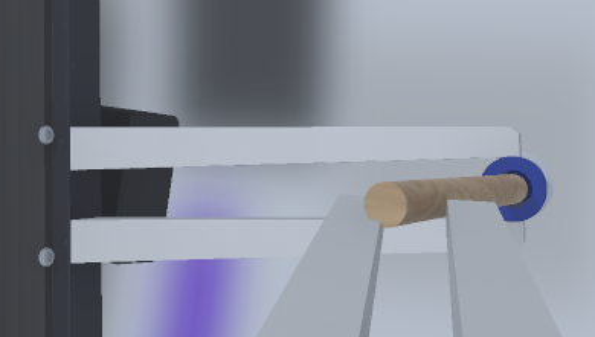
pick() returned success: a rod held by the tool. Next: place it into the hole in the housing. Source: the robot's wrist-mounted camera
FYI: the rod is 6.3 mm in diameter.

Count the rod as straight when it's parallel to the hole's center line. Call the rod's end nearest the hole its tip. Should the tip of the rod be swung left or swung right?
It should be swung left.
